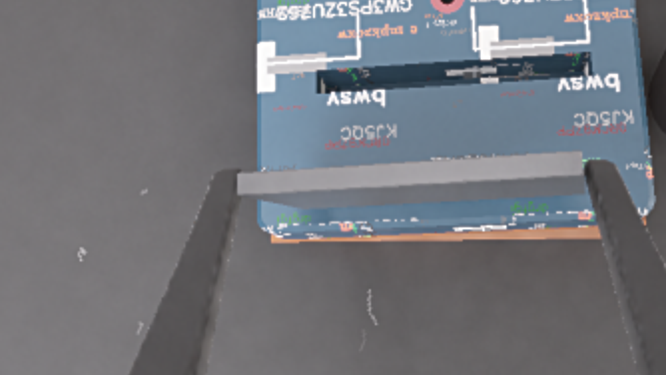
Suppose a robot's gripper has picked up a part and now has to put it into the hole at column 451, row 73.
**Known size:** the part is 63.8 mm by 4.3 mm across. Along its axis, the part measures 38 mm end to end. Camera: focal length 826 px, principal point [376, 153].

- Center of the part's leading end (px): [438, 192]
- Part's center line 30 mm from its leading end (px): [409, 178]
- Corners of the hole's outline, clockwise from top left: [315, 70], [590, 51], [593, 76], [316, 94]
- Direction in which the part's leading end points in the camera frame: [0.25, 0.13, 0.96]
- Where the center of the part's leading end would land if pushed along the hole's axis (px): [439, 196]
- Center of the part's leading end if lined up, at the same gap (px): [450, 65]

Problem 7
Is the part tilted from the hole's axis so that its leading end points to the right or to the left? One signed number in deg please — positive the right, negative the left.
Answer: 8

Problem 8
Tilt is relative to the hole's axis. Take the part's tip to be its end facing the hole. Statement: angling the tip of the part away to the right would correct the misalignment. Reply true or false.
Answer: false

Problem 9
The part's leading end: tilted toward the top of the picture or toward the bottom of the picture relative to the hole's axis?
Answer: Up

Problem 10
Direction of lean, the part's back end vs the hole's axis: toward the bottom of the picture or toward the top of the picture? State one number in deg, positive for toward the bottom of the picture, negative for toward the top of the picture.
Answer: 4

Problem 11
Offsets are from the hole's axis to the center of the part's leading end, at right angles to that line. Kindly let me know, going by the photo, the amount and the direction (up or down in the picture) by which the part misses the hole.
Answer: Down, 29.7 mm

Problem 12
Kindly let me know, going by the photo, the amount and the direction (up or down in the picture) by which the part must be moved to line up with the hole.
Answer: Up, 29.7 mm

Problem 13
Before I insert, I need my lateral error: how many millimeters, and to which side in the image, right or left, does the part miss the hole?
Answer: 3.2 mm, left

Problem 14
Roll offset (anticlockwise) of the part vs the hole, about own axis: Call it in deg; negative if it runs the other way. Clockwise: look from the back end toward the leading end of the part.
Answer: -1

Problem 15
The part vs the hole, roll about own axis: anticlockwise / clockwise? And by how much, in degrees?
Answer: Clockwise, 1°
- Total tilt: 8°
